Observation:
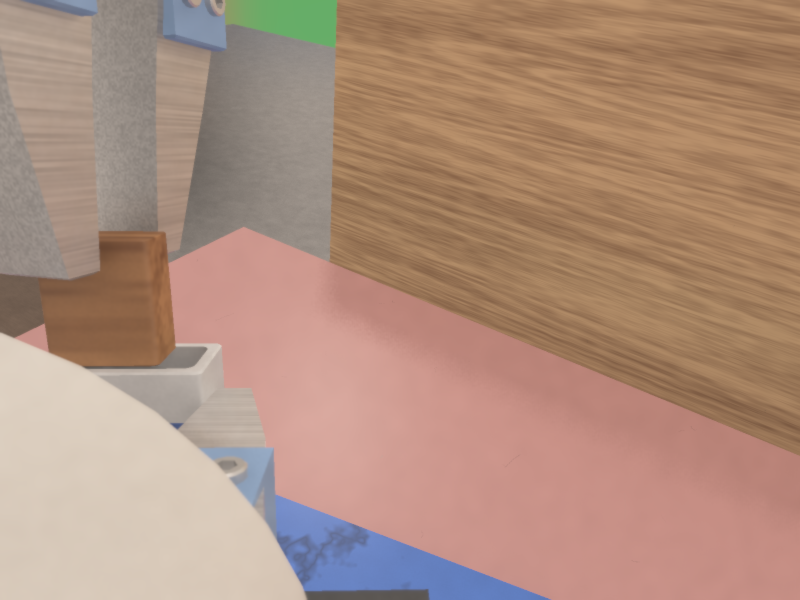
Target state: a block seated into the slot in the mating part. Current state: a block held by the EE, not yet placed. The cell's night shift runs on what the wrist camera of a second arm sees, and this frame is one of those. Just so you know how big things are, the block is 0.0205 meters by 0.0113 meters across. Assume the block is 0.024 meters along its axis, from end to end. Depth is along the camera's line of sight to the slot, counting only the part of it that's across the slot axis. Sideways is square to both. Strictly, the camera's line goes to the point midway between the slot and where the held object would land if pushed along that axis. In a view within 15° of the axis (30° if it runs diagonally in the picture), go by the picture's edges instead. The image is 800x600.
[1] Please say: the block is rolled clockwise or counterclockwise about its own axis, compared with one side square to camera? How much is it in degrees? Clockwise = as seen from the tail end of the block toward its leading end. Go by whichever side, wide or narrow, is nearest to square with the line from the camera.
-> Clockwise, 24°

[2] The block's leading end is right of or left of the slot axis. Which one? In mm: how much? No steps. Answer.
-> Left, 5 mm

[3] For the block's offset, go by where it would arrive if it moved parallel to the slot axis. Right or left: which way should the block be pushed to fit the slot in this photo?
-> It should be pushed to the right.

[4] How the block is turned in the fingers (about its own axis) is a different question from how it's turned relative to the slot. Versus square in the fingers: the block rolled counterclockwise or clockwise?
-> Counterclockwise

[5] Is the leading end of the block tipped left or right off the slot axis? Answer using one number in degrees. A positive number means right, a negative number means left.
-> 0

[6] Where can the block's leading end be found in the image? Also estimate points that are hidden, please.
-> (116,356)

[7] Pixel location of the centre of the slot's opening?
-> (146,357)

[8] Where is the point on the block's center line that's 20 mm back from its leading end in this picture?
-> (104,256)

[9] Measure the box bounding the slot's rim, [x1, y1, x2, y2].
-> [74, 346, 210, 369]

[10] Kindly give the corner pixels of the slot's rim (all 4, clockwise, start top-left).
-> (74,369), (103,346), (210,346), (192,368)

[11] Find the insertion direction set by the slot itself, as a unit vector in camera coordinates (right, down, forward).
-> [-0.02, 0.97, 0.26]

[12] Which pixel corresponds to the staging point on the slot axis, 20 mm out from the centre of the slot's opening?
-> (136,258)

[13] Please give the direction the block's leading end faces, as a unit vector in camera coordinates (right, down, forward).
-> [-0.02, 0.97, 0.26]

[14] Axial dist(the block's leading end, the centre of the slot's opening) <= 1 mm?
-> Yes

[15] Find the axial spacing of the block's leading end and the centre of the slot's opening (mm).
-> 0 mm

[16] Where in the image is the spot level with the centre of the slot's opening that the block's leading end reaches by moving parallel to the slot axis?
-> (116,357)
